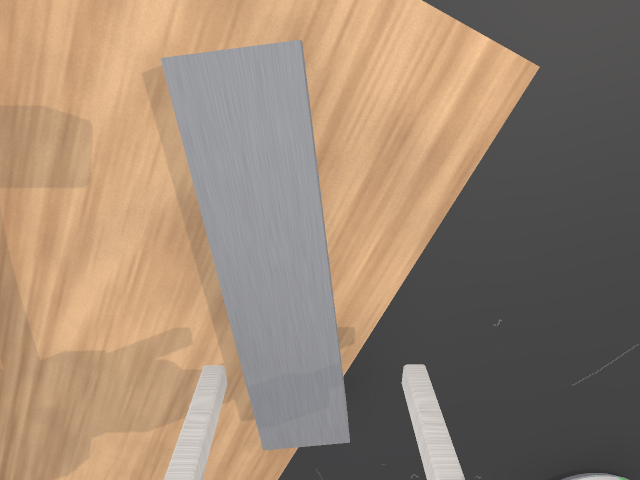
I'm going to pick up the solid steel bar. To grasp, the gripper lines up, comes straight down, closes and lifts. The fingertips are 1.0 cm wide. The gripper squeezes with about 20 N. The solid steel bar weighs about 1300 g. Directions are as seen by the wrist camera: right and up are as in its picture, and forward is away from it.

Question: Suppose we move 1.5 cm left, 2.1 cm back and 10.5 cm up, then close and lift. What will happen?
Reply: It swings in the fingers, since they grip too far from its center of mass.

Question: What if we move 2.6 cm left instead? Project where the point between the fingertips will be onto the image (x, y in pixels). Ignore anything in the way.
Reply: [247, 373]

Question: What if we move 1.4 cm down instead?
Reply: [314, 409]

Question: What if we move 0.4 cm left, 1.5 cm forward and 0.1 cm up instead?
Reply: [305, 359]

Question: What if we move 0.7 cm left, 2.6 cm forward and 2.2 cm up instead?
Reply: [300, 306]

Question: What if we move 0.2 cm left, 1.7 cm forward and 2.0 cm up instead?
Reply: [309, 315]
